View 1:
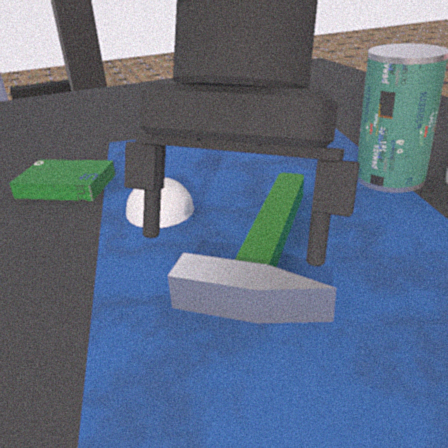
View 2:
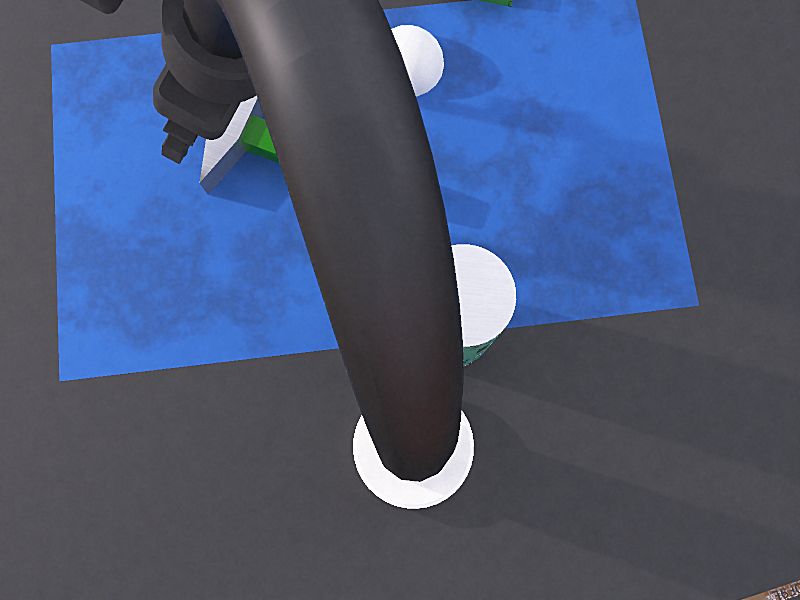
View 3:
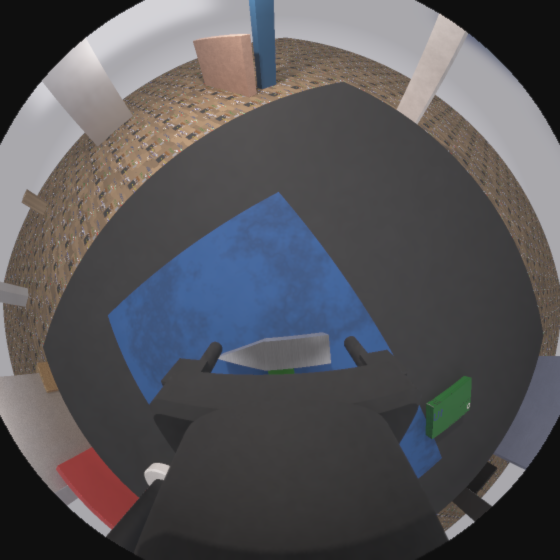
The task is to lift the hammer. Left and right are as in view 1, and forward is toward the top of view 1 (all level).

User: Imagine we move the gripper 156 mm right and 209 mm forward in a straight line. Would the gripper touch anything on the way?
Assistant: Yes.
